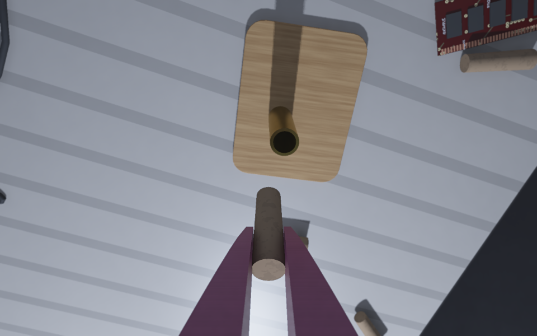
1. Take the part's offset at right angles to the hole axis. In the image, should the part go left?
No
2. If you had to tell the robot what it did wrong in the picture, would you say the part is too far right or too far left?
I'd say it's too far left.
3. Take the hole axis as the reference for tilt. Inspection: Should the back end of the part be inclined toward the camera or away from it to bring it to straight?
The back end should be inclined 12° toward the camera.
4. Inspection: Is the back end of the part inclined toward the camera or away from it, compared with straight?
The back end is inclined 12° away from the camera.
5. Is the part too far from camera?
Yes
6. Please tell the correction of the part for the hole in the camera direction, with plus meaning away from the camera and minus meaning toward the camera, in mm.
-14 mm
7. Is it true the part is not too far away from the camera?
No
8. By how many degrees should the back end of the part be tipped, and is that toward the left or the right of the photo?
2°, toward the right.
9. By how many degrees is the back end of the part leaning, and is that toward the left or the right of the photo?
2°, toward the left.
